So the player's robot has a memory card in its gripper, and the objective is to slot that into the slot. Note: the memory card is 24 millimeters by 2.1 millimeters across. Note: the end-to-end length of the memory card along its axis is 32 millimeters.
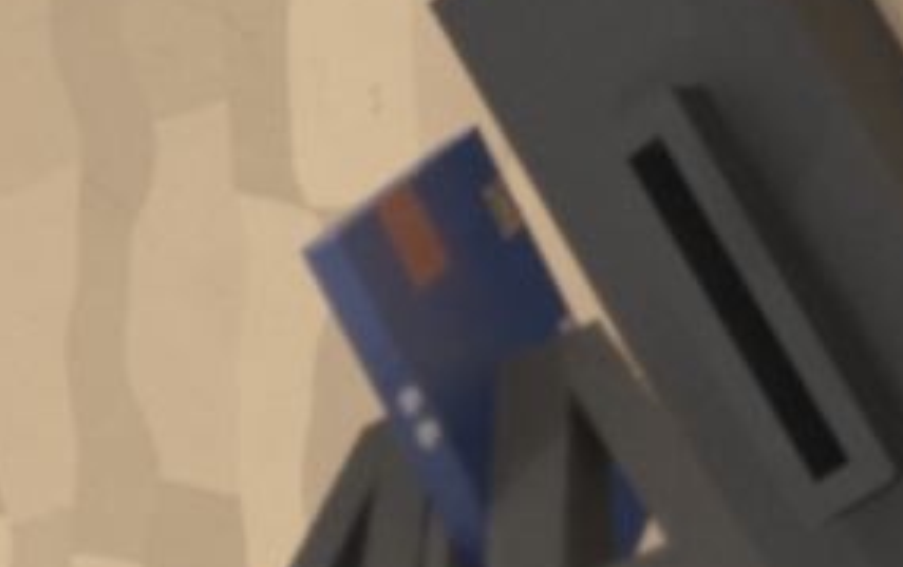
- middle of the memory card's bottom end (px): (556, 317)
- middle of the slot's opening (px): (736, 308)
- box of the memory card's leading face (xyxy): [446, 122, 663, 504]
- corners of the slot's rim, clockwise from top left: (625, 158), (659, 132), (851, 462), (815, 485)
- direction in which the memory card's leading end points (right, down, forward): [0.15, -0.30, 0.94]
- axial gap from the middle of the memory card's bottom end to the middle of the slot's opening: 20.5 mm
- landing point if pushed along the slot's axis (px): (721, 282)

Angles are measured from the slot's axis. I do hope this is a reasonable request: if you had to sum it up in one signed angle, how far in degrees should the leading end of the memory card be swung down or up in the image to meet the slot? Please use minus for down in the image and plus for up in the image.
-11°

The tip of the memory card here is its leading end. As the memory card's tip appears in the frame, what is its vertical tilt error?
Tip tilted up

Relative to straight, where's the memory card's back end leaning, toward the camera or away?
It's leaning toward the camera.

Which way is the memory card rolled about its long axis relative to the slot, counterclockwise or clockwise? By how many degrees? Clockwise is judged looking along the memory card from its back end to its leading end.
clockwise, 10°

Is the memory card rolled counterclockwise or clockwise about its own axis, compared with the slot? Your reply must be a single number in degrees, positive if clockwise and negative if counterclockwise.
10

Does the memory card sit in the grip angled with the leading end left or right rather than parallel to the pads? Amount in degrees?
0°

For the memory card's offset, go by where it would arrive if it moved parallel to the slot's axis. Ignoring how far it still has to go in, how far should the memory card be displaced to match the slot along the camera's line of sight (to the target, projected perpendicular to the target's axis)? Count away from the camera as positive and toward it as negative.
-0.7 mm
